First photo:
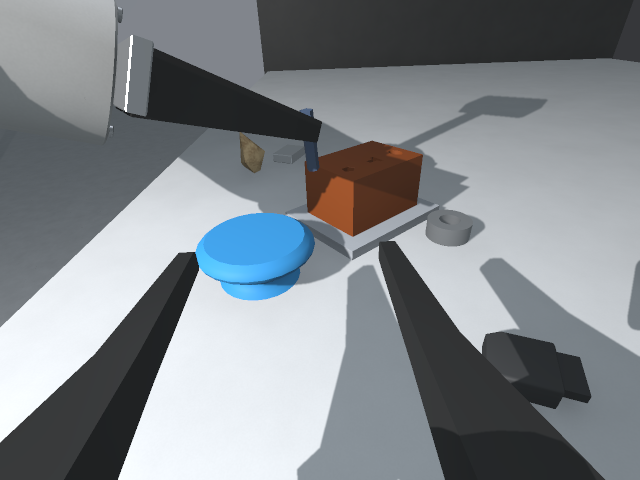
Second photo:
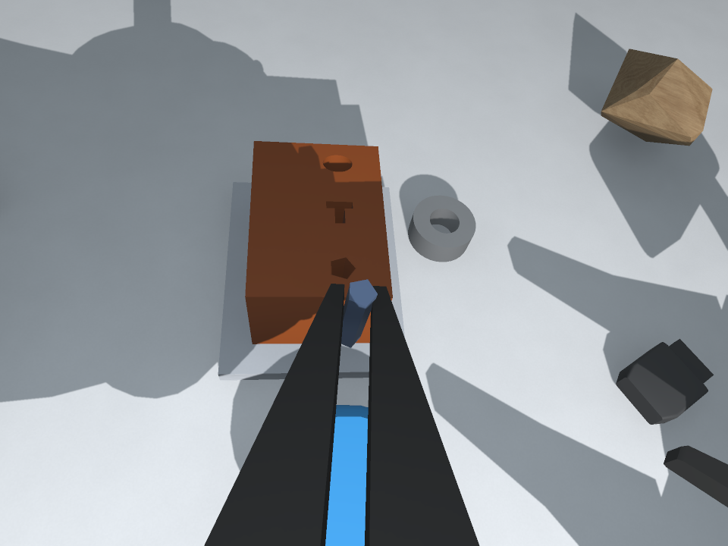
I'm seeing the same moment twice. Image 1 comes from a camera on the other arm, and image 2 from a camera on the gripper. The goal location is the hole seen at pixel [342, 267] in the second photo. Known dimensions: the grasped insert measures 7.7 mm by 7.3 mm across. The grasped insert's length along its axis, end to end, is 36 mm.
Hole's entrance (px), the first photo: (348, 169)
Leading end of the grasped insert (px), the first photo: (313, 169)
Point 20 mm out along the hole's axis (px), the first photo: (348, 139)
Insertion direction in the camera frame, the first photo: [0.04, 0.84, 0.54]
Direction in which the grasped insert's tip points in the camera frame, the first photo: [0.10, 0.80, 0.58]
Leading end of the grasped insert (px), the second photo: (347, 336)
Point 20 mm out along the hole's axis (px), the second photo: (347, 235)
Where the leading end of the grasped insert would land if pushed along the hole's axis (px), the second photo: (345, 345)
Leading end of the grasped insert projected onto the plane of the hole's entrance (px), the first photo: (313, 181)

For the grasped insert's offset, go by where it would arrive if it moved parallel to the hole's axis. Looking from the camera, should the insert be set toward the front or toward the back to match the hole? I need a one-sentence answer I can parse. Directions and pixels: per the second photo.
It should be set toward the back.

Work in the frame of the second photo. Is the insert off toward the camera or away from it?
toward

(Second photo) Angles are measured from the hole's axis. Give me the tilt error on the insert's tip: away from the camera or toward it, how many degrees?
Away from the camera, 5°

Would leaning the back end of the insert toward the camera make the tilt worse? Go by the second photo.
Yes

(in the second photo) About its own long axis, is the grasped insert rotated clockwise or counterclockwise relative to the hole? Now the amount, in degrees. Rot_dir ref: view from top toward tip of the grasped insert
Clockwise, 6 degrees

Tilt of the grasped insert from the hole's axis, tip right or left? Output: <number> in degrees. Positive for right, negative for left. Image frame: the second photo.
-1

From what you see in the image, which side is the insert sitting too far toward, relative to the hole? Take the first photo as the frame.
The left

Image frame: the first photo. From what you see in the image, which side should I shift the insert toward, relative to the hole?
The right
